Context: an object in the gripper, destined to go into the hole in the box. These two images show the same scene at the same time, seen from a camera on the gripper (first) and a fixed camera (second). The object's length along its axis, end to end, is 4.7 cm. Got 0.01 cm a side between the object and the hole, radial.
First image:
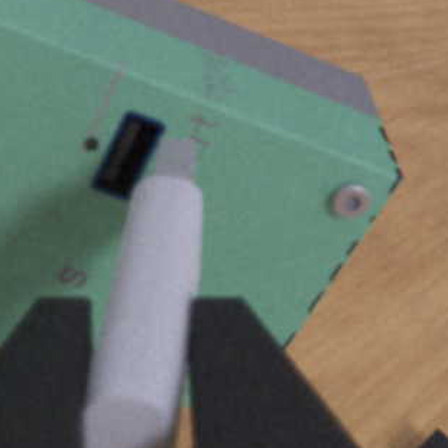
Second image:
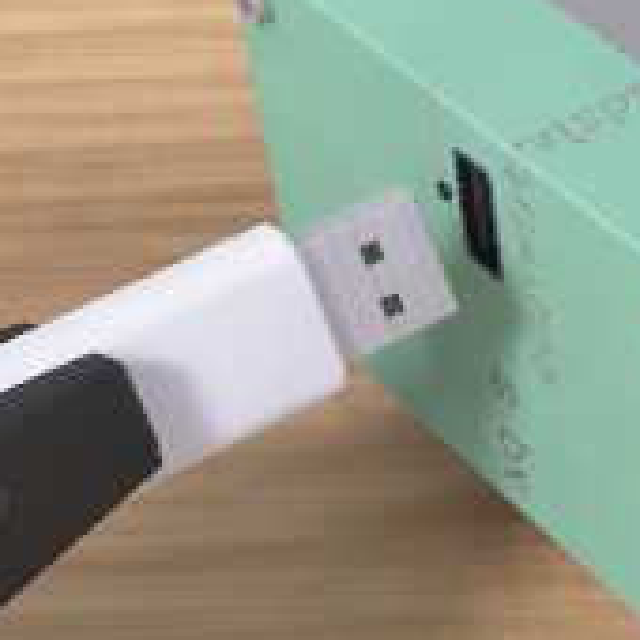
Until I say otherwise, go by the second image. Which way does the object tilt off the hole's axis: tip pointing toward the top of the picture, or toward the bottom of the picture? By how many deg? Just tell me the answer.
3 degrees down

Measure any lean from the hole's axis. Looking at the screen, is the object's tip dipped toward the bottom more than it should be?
Yes

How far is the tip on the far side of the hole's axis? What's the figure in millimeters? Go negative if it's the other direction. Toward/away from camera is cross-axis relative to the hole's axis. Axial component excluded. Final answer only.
-6.7

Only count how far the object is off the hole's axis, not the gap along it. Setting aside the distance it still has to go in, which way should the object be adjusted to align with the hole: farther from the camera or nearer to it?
Farther

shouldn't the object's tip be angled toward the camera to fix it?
no

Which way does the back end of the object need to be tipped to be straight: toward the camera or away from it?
The back end needs to be tipped toward the camera.

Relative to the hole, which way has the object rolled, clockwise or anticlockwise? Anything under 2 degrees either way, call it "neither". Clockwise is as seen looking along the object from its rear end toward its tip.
Anticlockwise

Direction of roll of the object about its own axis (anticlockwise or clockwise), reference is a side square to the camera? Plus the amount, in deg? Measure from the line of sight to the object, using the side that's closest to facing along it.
20 degrees clockwise
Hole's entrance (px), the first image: [127, 156]
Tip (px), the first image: [177, 178]
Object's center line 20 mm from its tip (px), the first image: [160, 273]
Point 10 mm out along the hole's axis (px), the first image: [126, 197]
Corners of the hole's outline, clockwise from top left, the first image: [129, 113], [162, 126], [126, 197], [94, 186]
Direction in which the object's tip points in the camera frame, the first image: [0.12, -0.56, 0.82]
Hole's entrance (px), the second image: [478, 215]
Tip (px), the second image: [428, 247]
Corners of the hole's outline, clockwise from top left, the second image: [456, 152], [487, 176], [499, 277], [470, 252]
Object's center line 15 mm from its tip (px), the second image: [278, 319]
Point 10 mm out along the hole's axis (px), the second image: [389, 263]
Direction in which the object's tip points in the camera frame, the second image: [0.80, -0.42, 0.42]
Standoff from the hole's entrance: 8.7 mm
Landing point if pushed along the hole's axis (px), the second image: [506, 205]
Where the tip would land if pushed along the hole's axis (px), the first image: [175, 144]
